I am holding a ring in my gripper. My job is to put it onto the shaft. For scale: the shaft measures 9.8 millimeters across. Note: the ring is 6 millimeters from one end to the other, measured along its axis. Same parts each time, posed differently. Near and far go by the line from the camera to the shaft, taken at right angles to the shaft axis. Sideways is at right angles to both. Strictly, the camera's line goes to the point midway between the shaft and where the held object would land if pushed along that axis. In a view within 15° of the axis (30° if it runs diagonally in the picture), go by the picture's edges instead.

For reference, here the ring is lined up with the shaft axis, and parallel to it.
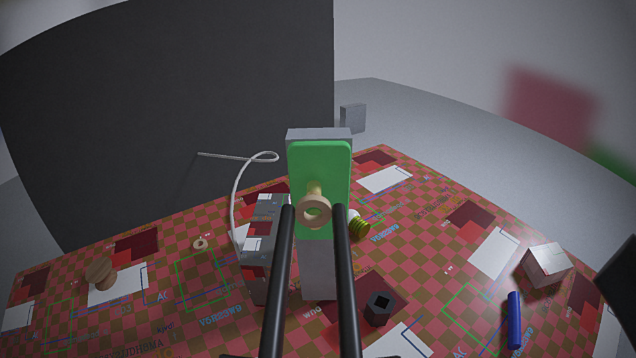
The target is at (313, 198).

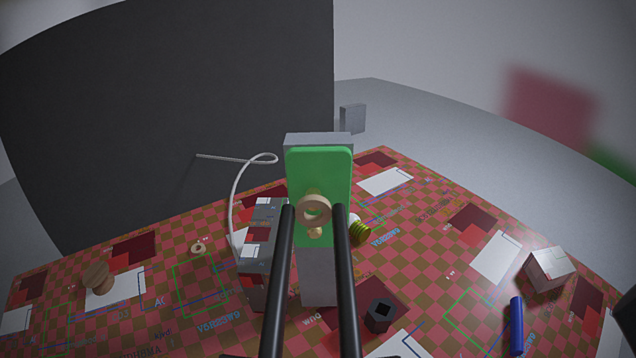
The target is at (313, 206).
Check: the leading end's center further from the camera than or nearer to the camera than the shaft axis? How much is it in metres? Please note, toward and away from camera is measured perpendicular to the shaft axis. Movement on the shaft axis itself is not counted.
0.0000 m

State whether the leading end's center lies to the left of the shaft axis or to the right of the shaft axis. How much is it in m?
0.0003 m right

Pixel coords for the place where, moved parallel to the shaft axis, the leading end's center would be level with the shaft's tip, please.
(313, 206)

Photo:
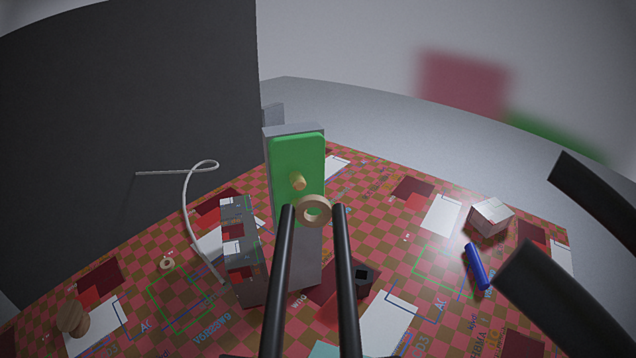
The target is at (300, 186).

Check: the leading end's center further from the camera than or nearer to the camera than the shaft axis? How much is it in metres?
0.0029 m nearer

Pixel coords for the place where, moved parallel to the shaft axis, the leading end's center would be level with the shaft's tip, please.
(299, 182)

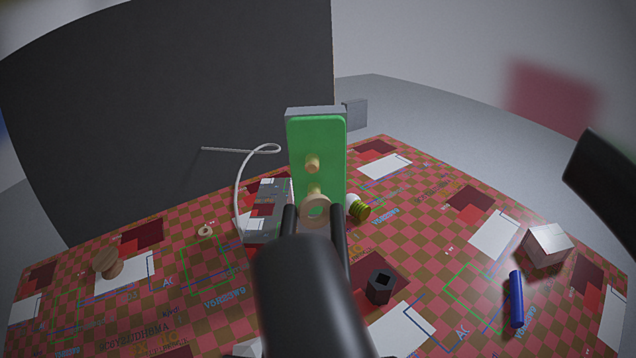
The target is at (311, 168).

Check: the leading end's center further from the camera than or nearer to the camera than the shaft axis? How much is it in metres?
0.0108 m further

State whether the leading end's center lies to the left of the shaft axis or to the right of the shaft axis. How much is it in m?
0.0023 m right

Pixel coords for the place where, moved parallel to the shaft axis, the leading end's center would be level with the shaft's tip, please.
(314, 182)

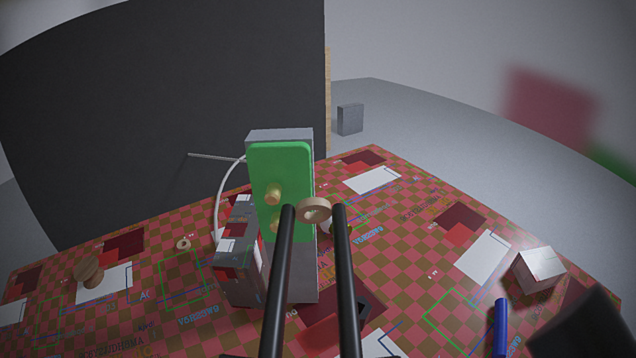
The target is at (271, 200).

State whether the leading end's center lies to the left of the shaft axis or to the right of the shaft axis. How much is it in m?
0.0257 m right

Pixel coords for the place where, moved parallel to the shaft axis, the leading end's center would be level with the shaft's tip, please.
(313, 201)

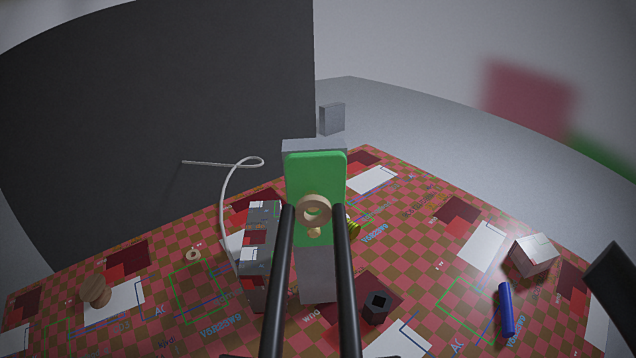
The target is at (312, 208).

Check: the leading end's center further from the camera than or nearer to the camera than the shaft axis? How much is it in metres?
0.0078 m nearer

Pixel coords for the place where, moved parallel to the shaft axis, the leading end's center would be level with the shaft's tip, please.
(312, 198)

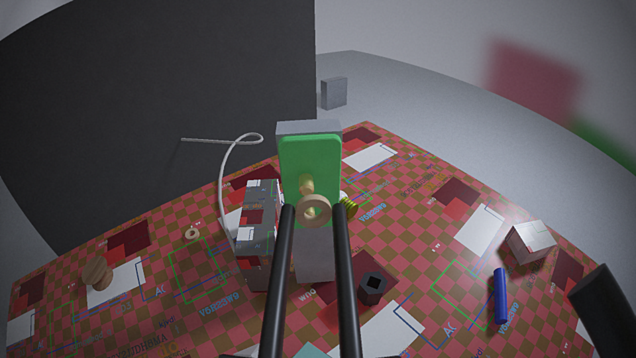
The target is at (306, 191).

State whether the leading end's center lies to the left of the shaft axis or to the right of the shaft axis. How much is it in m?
0.0031 m right

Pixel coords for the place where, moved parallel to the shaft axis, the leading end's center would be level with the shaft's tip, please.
(311, 191)

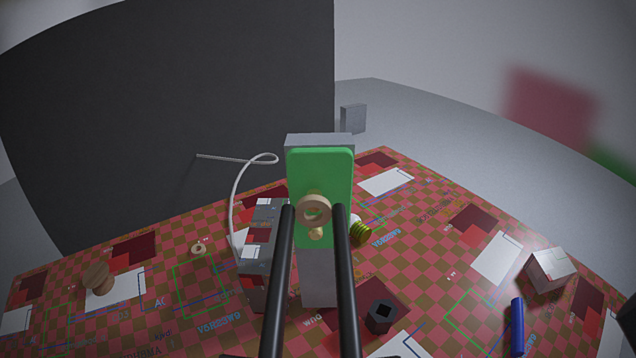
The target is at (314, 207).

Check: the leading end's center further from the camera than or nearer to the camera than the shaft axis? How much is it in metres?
0.0000 m

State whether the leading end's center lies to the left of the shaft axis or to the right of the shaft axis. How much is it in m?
0.0003 m left

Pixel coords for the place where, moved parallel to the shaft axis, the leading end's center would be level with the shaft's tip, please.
(313, 207)
